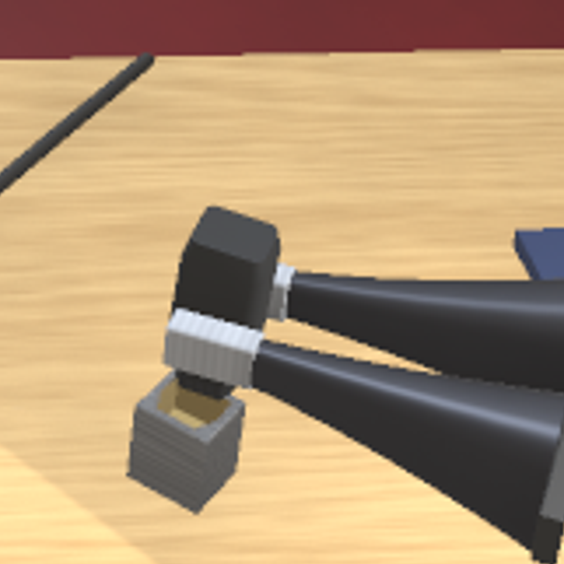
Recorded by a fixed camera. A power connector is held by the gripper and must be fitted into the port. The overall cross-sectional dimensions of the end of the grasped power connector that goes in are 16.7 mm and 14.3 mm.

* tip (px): (206, 377)
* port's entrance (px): (190, 403)
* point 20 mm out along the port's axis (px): (198, 346)
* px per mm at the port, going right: 3.8
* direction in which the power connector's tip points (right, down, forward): [-0.11, 0.83, 0.55]
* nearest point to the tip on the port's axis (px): (194, 374)
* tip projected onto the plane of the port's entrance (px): (202, 406)
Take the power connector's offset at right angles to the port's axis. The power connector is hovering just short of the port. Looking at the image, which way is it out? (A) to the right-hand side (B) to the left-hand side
A
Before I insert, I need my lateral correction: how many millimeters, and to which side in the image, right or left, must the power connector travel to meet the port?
3 mm, left
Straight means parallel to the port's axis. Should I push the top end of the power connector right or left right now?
Left
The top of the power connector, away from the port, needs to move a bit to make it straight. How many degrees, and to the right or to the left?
2° to the left
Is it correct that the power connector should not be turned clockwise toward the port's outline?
No
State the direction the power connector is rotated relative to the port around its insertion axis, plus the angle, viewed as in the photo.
counterclockwise, 14°
